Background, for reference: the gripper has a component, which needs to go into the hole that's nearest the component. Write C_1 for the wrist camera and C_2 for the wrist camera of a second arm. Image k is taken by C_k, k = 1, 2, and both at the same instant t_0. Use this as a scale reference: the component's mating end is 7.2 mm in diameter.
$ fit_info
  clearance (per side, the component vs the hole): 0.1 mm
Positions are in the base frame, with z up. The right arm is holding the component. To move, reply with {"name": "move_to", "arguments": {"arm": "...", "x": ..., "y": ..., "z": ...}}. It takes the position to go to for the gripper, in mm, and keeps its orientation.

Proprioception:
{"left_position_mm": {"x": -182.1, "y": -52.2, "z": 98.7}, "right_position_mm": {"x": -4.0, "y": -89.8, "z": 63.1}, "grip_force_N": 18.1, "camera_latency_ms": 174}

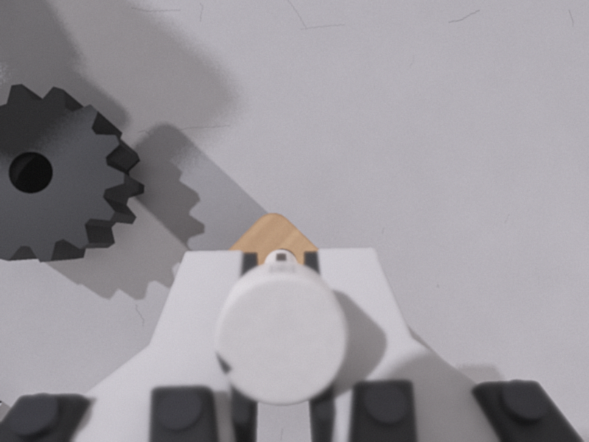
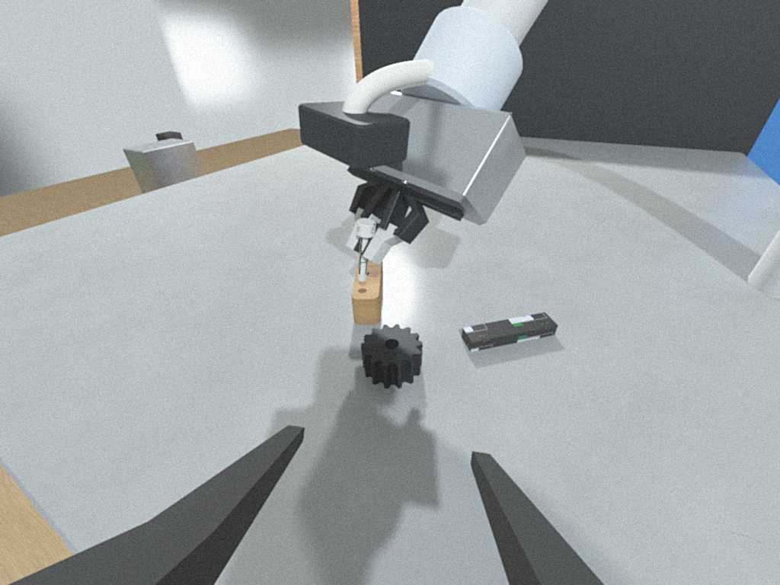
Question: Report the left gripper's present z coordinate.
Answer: 98.7 mm
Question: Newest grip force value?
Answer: 18.1 N
